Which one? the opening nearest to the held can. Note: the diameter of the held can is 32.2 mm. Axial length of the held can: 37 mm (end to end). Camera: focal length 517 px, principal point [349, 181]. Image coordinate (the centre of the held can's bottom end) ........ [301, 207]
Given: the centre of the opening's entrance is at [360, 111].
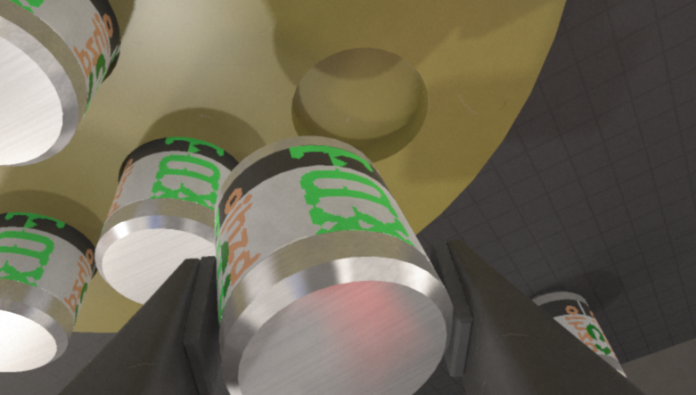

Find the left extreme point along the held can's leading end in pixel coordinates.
[227, 223]
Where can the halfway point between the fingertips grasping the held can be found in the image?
[326, 274]
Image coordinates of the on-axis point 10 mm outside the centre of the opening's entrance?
[365, 134]
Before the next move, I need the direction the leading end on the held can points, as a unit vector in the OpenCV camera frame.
[-0.24, -0.51, 0.82]
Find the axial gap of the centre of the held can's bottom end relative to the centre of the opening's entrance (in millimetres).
37 mm
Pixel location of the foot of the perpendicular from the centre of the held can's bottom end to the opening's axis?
[381, 213]
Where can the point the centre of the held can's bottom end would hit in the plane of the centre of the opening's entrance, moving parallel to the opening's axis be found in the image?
[297, 103]
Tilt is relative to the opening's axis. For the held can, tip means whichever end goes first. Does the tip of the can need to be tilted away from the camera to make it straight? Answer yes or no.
no
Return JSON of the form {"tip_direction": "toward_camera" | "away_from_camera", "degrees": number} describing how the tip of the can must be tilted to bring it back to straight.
{"tip_direction": "toward_camera", "degrees": 8}
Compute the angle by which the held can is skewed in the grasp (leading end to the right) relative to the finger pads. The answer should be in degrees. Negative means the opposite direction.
-9
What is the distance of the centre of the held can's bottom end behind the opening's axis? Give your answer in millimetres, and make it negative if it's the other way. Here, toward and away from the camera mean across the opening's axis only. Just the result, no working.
-4
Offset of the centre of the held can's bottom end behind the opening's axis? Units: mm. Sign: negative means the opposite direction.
-4
